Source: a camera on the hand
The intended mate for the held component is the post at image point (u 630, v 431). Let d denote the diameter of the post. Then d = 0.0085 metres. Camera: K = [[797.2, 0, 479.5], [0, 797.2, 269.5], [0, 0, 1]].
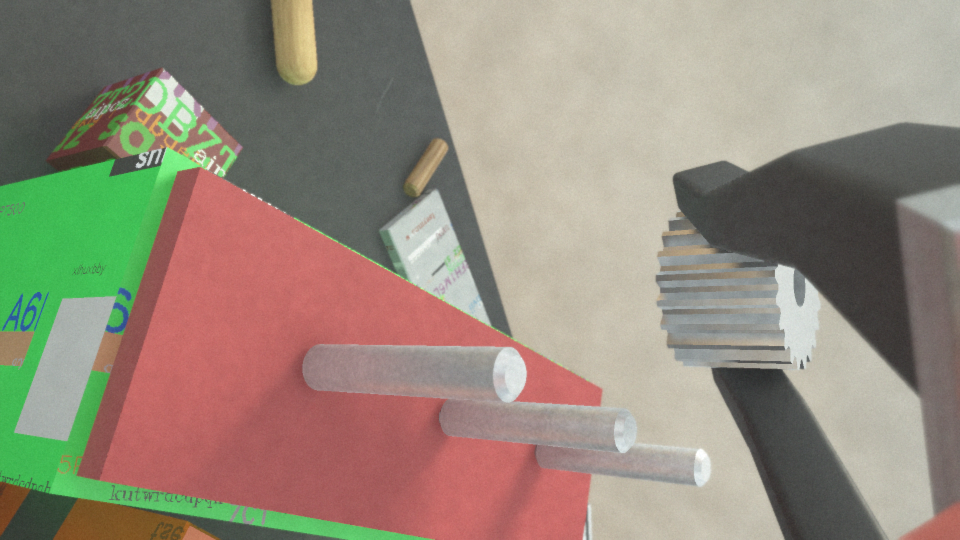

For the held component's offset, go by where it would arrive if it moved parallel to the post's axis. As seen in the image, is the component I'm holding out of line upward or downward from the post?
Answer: upward

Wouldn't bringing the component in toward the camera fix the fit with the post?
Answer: Yes

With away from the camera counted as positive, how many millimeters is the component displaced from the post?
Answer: 20.5 mm

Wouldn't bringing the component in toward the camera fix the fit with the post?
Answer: Yes
